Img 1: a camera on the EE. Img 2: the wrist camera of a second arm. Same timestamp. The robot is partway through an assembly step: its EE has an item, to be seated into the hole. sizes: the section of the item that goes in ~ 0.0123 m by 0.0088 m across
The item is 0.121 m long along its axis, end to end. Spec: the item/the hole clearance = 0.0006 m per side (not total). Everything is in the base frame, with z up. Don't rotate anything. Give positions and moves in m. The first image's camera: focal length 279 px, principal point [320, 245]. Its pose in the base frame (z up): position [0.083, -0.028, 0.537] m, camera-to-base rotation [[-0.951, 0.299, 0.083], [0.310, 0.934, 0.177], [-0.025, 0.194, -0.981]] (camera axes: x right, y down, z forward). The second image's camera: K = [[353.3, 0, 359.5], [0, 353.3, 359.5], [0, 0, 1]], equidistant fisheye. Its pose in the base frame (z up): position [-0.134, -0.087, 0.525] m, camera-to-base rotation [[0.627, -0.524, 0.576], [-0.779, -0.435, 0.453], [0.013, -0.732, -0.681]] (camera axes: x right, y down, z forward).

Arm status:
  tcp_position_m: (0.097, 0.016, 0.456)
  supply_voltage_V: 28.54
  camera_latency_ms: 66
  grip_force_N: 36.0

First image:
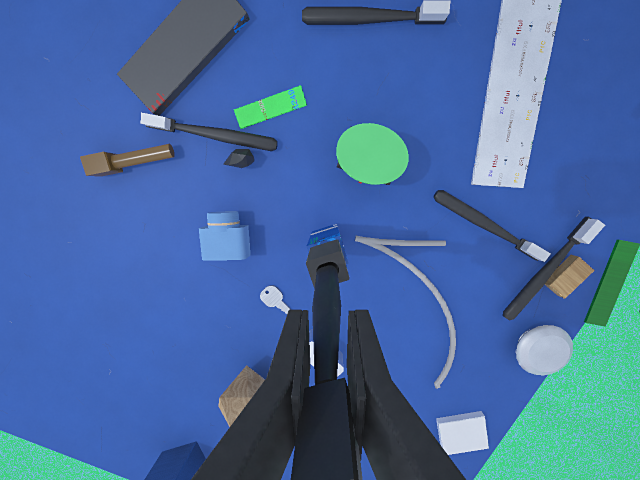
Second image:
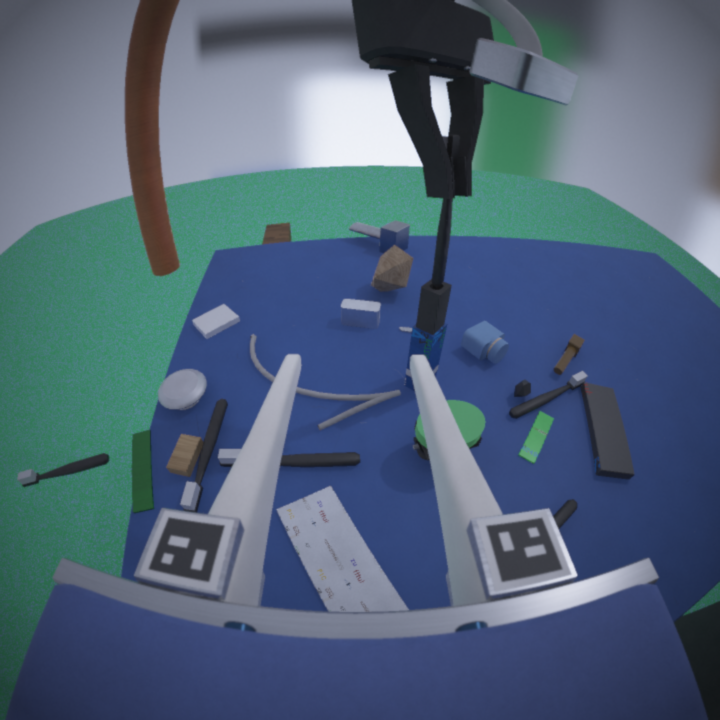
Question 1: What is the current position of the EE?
(0.097, 0.016, 0.456)
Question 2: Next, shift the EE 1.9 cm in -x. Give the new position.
(0.078, 0.016, 0.456)
